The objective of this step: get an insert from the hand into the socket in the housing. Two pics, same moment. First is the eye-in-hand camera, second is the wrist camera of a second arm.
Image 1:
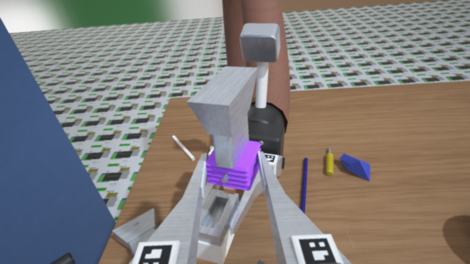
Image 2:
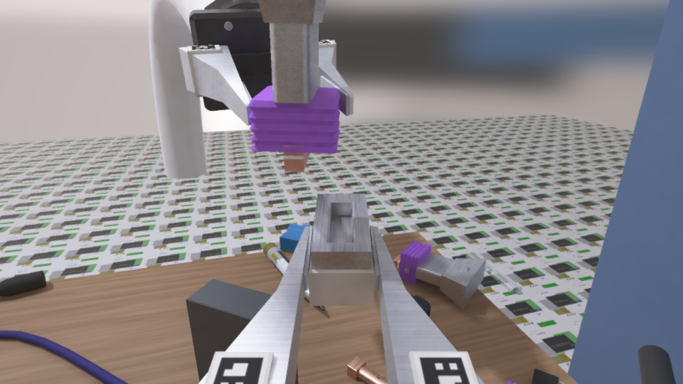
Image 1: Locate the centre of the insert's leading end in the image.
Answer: (236, 180)
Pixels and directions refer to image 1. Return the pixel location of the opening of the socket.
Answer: (215, 210)
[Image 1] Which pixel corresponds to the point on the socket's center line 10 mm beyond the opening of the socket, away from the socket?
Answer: (214, 201)
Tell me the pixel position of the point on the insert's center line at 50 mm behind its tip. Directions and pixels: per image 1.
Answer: (230, 123)
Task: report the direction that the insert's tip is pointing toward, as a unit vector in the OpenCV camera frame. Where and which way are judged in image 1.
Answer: [0.08, 0.85, 0.53]
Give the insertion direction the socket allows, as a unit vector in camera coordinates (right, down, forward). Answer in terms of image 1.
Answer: [0.03, 0.88, 0.47]
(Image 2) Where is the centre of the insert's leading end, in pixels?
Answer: (299, 159)
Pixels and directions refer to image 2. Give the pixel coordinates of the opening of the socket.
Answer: (341, 219)
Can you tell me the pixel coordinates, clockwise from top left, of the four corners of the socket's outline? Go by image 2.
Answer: (331, 200), (351, 200), (353, 240), (329, 240)
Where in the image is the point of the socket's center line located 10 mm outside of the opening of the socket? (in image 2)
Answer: (341, 200)
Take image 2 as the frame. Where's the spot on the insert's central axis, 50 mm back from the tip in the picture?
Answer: (296, 28)
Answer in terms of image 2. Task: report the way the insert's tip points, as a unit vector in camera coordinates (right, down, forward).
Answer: [-0.03, 0.91, 0.42]
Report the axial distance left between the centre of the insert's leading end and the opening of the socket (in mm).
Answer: 32.2 mm
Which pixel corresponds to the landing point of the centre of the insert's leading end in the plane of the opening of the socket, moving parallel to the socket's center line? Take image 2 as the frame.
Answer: (303, 223)
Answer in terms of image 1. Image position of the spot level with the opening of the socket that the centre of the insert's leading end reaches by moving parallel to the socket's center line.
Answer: (237, 211)
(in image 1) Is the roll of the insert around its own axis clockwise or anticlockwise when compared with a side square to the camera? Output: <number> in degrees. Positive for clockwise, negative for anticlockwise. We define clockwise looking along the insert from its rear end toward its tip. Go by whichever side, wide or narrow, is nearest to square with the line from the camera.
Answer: 23
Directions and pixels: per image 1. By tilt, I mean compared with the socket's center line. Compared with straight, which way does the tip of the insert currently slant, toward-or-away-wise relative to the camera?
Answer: Away from the camera
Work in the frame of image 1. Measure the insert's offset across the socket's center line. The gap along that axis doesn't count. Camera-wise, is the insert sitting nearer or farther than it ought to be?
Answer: nearer
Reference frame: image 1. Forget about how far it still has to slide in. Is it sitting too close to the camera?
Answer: Yes
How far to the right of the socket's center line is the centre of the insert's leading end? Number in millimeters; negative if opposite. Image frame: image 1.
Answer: 17.6
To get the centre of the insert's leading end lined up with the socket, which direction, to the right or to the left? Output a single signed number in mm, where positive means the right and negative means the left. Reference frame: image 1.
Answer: -17.6
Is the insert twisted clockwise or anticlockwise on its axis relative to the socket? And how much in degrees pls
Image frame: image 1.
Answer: Clockwise, 2 degrees
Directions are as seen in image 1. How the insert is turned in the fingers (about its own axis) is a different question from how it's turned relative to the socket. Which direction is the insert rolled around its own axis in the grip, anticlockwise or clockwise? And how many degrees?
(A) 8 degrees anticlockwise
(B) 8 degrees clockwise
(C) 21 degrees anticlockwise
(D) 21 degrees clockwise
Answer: D
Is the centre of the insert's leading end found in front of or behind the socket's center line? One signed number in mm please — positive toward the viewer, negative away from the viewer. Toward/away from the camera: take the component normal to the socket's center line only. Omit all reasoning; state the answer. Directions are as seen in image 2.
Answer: 2.5
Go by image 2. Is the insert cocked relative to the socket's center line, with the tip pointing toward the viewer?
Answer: Yes
